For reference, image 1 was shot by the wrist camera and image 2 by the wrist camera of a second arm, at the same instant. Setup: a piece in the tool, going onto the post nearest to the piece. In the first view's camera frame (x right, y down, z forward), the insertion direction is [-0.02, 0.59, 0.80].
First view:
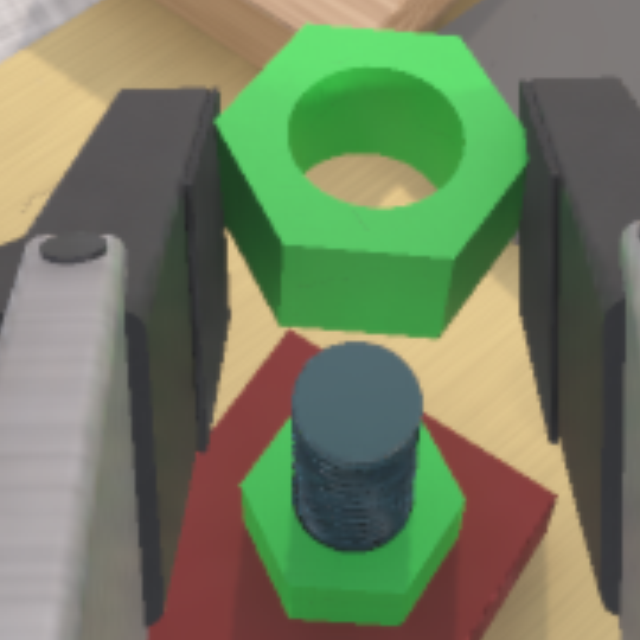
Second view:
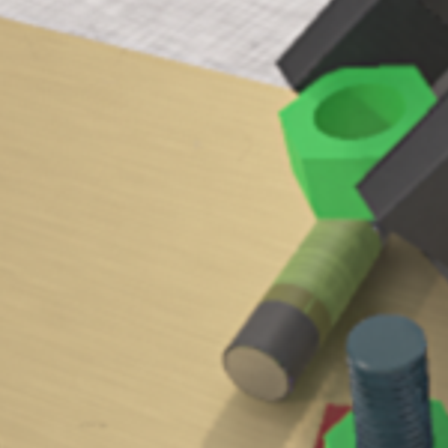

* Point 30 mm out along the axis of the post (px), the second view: [376, 222]
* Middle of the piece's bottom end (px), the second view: [372, 172]
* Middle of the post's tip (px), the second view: [386, 340]
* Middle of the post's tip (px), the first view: [357, 399]
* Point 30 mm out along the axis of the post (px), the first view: [363, 276]
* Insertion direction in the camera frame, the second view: [0.05, 0.82, 0.57]

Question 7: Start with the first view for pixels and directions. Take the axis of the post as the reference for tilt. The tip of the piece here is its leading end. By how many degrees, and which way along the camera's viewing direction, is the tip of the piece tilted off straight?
5.0° toward the camera

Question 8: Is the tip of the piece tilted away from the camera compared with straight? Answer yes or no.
no
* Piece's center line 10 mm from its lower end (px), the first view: [373, 158]
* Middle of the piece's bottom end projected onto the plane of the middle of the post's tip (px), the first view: [357, 399]
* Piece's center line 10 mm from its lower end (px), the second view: [363, 127]
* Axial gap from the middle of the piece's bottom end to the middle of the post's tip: 41.4 mm
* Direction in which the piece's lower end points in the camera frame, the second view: [0.14, 0.82, 0.56]
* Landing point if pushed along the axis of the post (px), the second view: [386, 340]
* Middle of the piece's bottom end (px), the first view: [366, 220]

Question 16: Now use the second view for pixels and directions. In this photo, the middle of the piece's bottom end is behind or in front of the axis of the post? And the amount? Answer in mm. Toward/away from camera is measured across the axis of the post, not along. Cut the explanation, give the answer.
0.0 mm
